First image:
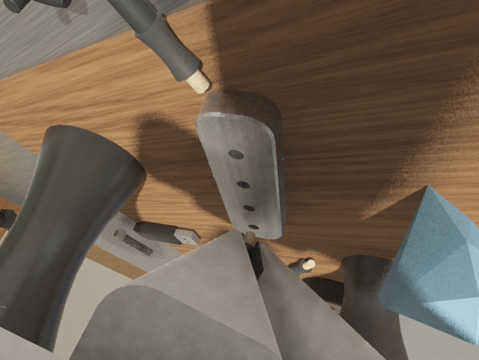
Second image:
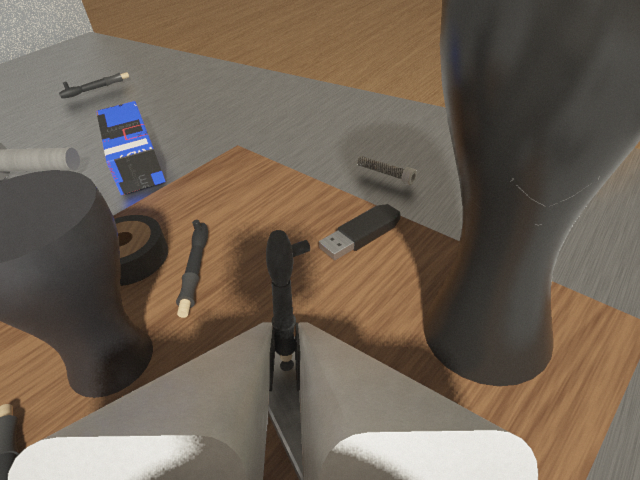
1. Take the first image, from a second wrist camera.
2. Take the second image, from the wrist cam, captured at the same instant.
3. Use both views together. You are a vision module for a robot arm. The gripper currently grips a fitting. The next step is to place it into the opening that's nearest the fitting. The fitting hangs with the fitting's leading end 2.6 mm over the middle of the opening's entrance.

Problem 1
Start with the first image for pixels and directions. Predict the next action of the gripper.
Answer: Tilt the fitting's tail end 5 degrees right and 4 degrees away from the camera, pivoting on its tip. Shift the fitting 1.7 mm toward the camera. Then slide it straight in.
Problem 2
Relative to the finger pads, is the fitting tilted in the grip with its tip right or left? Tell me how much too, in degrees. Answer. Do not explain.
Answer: left, 3 degrees
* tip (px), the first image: [250, 233]
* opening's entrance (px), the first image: [253, 227]
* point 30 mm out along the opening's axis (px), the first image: [235, 294]
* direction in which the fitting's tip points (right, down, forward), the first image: [0.34, -0.78, 0.52]
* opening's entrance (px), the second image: [287, 365]
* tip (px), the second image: [286, 356]
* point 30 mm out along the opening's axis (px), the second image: [274, 310]
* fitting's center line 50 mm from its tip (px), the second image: [279, 258]
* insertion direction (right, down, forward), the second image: [0.08, 0.75, 0.66]
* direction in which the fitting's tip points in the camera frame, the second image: [-0.01, 0.73, 0.69]
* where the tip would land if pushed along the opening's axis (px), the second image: [287, 360]
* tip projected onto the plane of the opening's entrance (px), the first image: [252, 228]
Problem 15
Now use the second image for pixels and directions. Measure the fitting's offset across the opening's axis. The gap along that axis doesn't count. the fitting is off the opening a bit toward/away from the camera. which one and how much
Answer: away, 1.7 mm
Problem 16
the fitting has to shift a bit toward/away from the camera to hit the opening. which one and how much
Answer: toward, 1.7 mm
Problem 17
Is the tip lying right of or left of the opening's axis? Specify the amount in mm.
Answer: right, 0.3 mm
